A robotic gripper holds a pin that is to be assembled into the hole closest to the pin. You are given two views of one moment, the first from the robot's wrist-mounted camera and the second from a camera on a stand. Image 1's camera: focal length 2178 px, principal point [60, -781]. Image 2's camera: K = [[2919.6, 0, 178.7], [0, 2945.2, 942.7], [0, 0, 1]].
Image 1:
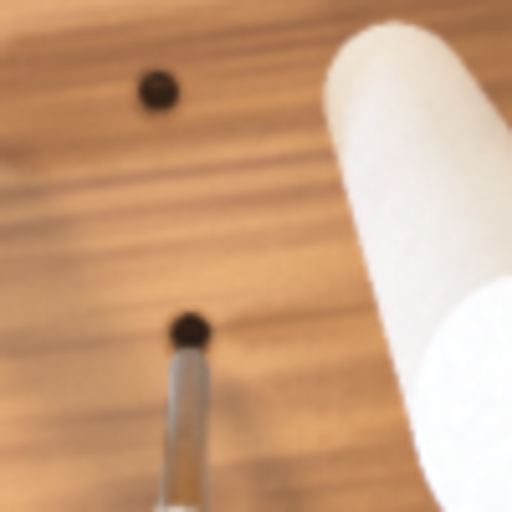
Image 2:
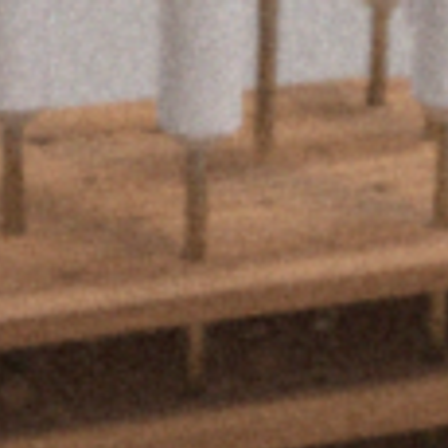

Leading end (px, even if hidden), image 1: [190, 353]
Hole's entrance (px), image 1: [190, 338]
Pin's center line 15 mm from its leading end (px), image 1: [186, 431]
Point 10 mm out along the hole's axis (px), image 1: [188, 385]
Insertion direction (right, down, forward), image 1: [0.07, 0.23, 0.97]
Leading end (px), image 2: [263, 166]
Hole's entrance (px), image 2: [261, 200]
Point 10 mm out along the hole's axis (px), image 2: [265, 106]
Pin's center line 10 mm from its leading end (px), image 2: [266, 71]
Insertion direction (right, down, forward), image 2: [-0.02, 0.85, 0.52]
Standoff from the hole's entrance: 4 mm
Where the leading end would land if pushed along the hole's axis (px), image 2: [261, 200]
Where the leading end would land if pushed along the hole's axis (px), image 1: [190, 336]
